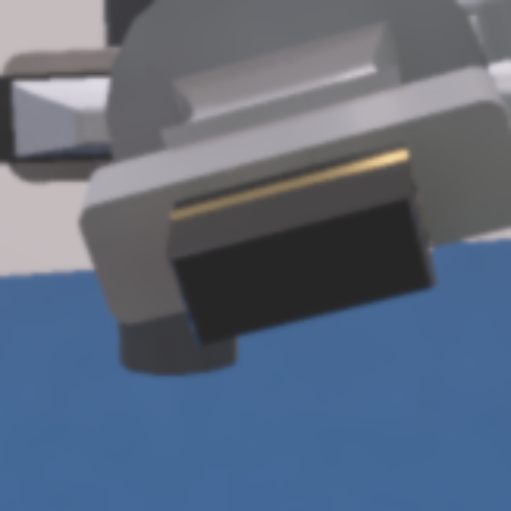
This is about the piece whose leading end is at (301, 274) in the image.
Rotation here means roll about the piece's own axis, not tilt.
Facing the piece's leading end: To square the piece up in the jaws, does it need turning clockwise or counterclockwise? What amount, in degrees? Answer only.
13° clockwise
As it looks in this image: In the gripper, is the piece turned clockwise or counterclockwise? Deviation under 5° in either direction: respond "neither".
counterclockwise
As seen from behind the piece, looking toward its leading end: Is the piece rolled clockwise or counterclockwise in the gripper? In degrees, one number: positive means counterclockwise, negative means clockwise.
-13
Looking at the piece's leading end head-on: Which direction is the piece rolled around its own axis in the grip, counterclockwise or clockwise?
counterclockwise
